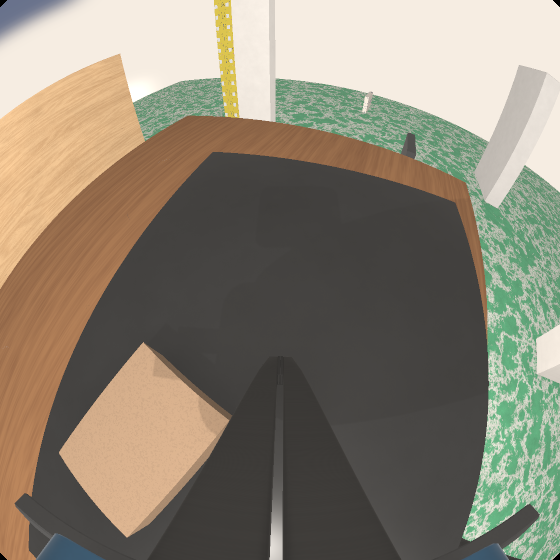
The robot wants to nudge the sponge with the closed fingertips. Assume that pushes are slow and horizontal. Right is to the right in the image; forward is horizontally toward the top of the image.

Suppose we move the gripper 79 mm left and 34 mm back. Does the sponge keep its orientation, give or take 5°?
No.
